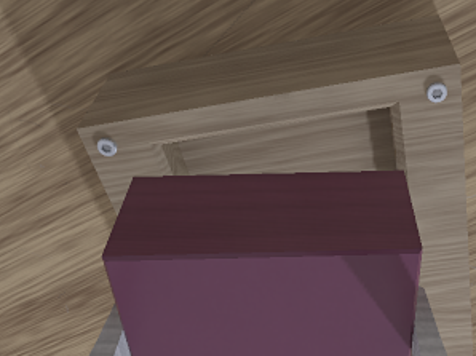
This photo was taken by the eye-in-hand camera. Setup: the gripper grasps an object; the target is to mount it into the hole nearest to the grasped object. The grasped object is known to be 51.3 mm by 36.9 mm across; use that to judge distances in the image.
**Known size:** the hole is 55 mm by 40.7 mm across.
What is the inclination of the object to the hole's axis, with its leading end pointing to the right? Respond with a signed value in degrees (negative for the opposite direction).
-1
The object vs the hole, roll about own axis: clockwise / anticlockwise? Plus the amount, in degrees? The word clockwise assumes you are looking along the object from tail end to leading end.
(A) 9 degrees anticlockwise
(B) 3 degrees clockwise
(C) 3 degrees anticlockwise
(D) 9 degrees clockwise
D
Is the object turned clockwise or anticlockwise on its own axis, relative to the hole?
clockwise
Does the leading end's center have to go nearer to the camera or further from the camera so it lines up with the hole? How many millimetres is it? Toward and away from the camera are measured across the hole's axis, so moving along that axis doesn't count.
7.9 mm further
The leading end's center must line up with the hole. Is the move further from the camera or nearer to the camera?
further
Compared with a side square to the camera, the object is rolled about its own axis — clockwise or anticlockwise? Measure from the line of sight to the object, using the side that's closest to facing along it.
anticlockwise
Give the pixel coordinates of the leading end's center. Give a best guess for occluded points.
(274, 247)
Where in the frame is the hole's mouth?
(291, 200)
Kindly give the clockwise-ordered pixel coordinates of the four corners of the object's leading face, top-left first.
(137, 177), (400, 171), (390, 306), (168, 312)
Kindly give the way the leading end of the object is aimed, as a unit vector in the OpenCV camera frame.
[-0.02, -0.61, 0.79]
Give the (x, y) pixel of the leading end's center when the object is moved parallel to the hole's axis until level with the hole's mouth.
(280, 173)
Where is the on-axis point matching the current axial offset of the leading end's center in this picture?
(286, 276)
